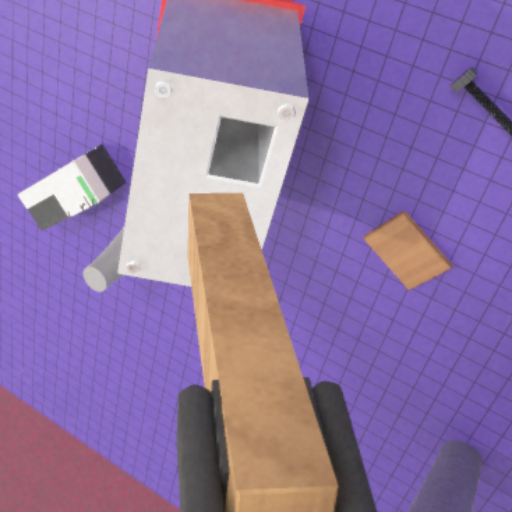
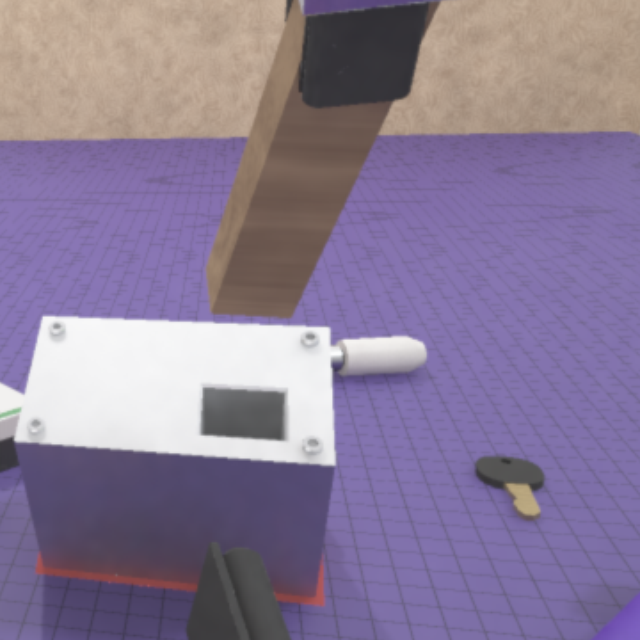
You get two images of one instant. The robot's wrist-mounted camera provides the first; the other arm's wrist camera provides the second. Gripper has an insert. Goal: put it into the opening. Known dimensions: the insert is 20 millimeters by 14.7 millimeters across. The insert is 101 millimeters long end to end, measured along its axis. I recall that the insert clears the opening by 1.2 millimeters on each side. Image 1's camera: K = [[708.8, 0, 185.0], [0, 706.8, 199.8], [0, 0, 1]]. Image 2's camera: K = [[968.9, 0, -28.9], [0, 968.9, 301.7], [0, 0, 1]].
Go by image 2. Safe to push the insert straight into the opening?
No. Swing the insert's rear end 12 degrees left and 6 degrees to the far side, pivoting on its tip. Roll it 9 degrees clockwise, as seen from its rear end. Move the insert 6.7 mm to the near side. Then slide it straight in.
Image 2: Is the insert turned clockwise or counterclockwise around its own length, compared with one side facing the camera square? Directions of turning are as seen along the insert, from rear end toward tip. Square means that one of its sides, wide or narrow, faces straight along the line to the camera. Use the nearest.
counterclockwise
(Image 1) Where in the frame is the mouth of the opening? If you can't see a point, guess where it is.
(240, 152)
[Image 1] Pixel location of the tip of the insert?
(214, 224)
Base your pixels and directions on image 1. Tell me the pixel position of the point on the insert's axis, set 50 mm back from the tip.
(238, 333)
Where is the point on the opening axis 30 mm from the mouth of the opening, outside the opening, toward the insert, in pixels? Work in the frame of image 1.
(238, 209)
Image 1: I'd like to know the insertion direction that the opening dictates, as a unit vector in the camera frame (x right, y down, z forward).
[0.08, -0.60, 0.80]
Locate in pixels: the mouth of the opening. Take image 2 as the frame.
(242, 411)
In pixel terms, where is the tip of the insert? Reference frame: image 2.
(247, 293)
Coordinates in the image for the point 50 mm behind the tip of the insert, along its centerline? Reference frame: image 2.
(303, 150)
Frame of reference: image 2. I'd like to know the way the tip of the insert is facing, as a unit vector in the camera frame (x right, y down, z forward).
[-0.01, 0.60, 0.80]
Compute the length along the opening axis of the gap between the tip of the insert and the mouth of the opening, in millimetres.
39.2 mm
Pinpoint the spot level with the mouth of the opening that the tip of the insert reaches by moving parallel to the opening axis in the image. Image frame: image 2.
(243, 392)
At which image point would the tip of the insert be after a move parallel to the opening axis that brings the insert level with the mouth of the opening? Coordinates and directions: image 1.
(220, 148)
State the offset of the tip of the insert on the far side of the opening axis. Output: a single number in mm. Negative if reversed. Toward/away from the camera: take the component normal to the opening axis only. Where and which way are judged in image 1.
-1.1
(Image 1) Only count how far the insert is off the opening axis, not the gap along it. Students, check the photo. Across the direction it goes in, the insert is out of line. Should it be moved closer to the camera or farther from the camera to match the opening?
Farther
